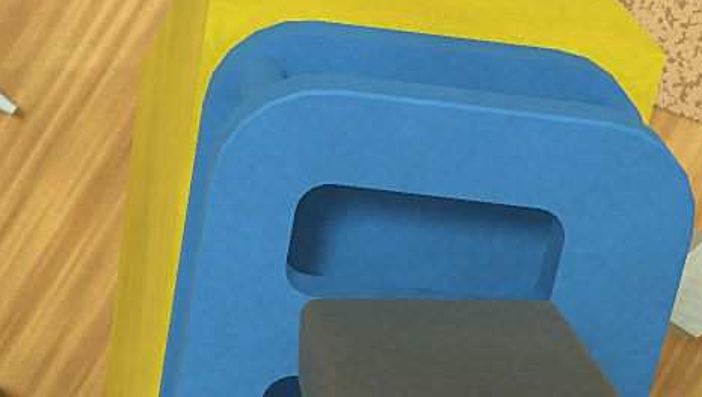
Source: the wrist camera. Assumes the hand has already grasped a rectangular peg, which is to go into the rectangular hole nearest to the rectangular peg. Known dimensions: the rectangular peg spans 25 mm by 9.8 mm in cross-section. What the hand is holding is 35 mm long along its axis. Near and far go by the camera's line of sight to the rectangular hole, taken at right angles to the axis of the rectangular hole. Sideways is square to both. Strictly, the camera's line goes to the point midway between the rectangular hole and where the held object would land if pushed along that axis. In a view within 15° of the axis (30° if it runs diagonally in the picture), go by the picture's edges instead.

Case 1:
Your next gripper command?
Swing the rectangular peg's rear end 3° to the left and 7° away from the viewer, pivoting on its leading end. Turn it 7° clockwise, as seen from its rear end. Shift the rectangular peg 3 mm to the right. Then push it straight in.
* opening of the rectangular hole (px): [424, 253]
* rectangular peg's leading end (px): [428, 347]
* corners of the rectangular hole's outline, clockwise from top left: [300, 180], [571, 212], [544, 324], [280, 293]
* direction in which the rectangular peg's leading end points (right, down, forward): [0.01, -0.20, 0.98]
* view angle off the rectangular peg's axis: 25°
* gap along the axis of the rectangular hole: 16 mm
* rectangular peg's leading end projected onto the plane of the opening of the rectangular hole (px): [403, 269]
